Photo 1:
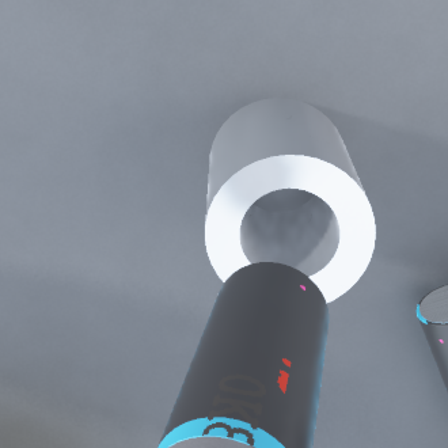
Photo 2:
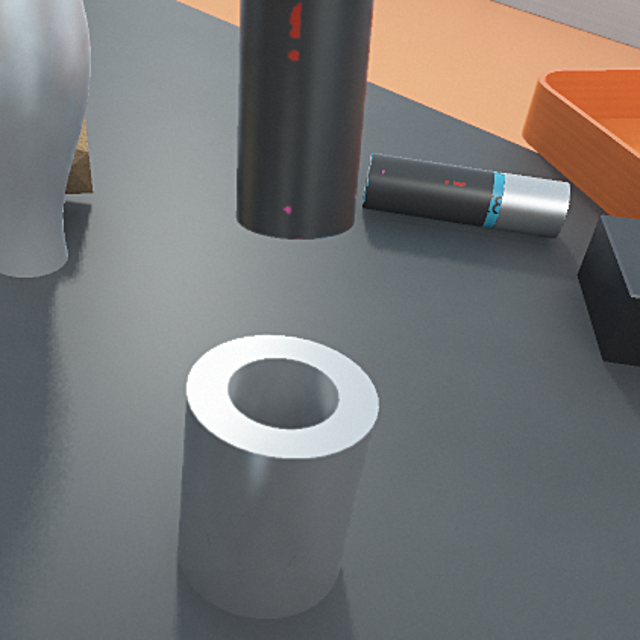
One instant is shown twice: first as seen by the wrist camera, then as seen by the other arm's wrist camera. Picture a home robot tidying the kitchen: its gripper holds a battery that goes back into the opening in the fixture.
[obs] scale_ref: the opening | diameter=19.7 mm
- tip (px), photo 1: [272, 312]
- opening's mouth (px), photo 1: [289, 235]
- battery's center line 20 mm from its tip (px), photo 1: [253, 383]
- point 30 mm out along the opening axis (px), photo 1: [302, 312]
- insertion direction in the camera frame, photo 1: [0.07, -0.27, 0.96]
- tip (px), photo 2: [294, 221]
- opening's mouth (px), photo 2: [283, 391]
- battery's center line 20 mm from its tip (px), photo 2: [302, 85]
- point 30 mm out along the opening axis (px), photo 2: [305, 238]
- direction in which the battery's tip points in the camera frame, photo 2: [-0.02, 0.86, 0.51]
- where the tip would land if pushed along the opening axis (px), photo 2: [273, 374]
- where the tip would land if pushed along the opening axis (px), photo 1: [264, 234]

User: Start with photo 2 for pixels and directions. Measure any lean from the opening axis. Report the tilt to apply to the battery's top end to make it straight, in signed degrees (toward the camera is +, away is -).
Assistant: +9.1°

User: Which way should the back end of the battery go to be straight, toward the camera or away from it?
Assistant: Toward the camera, by 9.1°.

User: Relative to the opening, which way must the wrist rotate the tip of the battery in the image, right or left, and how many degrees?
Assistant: Left, 4.7 degrees

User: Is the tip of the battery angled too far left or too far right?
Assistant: Too far right

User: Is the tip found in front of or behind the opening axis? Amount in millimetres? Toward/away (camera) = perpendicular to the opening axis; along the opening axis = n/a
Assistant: behind, 4 mm

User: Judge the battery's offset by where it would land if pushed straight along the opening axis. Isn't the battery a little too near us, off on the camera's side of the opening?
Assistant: No
